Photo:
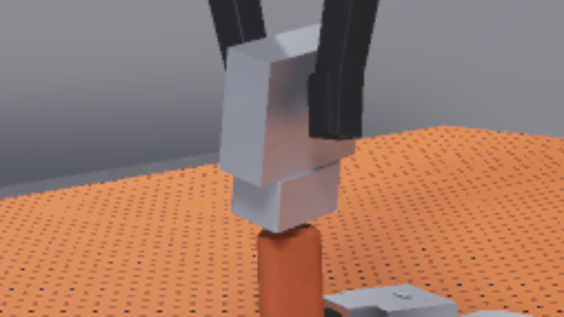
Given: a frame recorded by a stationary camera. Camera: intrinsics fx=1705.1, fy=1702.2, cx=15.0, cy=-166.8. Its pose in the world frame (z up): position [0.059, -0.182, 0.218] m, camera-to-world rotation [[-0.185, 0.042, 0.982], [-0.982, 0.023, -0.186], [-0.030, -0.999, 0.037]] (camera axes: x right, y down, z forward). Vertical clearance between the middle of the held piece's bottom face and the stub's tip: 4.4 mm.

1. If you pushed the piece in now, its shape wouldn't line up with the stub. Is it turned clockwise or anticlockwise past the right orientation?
It's turned anticlockwise past it.

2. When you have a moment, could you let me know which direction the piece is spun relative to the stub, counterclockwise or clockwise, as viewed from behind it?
Counterclockwise

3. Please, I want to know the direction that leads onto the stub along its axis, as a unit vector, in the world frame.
[0.00, 0.00, -1.00]

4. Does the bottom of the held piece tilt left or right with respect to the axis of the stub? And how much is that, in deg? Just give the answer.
left, 6°

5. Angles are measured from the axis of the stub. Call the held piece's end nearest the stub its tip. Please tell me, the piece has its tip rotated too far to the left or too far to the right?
Too far to the left.

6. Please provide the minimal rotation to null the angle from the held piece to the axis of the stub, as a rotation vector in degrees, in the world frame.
[-2, 14, 0]

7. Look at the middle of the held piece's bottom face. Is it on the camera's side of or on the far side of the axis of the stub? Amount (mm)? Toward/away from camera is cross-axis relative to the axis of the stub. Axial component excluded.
Unclear from this view: probably between 2 mm to the camera's side and 13 mm to the far side. A closer look or another angle would help.

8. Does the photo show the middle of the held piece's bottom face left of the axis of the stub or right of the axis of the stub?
left

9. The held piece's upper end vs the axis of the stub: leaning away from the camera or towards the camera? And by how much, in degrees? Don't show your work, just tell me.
towards, 13°

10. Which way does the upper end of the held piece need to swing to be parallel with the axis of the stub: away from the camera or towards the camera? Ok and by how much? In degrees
away, 13°

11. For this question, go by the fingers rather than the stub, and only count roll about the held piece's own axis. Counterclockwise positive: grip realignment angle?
-8°

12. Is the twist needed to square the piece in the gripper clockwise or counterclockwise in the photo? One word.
clockwise

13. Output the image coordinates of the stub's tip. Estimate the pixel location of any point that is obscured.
(288, 227)

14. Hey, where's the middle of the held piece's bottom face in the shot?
(283, 211)

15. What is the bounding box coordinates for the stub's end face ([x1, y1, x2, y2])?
[263, 224, 313, 230]

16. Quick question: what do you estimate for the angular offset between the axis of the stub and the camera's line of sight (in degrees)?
79°

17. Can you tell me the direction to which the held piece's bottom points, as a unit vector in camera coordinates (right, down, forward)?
[-0.05, 0.98, 0.20]

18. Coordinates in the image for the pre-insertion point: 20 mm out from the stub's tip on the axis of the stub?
(286, 161)

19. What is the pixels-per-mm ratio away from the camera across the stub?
0.6

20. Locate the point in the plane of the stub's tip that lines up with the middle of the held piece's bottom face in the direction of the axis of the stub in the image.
(284, 225)

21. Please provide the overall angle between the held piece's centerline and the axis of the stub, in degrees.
14°
